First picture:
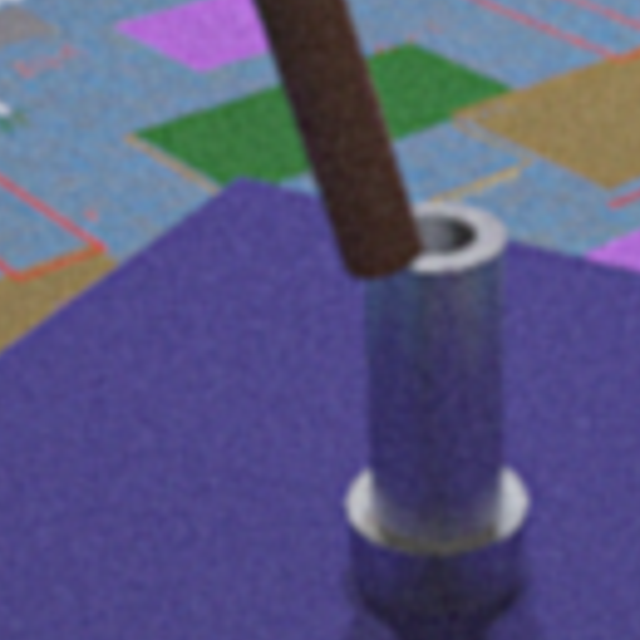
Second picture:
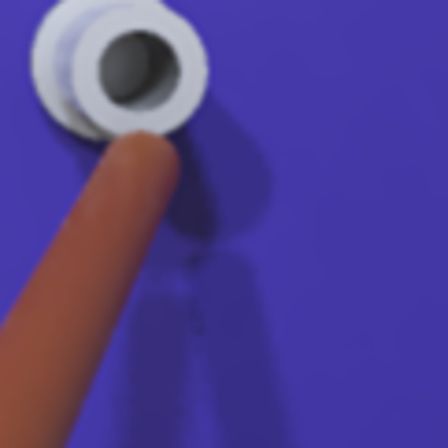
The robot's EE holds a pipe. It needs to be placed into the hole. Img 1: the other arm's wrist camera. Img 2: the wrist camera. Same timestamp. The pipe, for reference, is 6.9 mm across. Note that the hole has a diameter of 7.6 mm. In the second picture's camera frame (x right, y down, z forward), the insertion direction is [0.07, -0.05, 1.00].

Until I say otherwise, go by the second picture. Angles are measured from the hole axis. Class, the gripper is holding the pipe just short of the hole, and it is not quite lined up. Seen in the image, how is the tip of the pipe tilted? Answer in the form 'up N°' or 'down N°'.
up 8°

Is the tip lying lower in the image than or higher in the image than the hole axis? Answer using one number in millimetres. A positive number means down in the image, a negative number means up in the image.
8.7

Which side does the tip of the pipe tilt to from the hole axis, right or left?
right

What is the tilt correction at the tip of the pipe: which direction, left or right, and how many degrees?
Left, 12°
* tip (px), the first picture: [384, 256]
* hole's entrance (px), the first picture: [433, 235]
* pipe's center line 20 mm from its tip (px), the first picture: [312, 37]
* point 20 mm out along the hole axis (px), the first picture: [430, 14]
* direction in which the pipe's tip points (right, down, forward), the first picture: [0.25, 0.84, 0.49]
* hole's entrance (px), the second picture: [139, 71]
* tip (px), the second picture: [141, 167]
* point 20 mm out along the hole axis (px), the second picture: [165, 78]
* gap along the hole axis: 2.2 mm
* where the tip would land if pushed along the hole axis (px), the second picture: [138, 165]
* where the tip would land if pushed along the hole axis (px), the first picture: [385, 280]
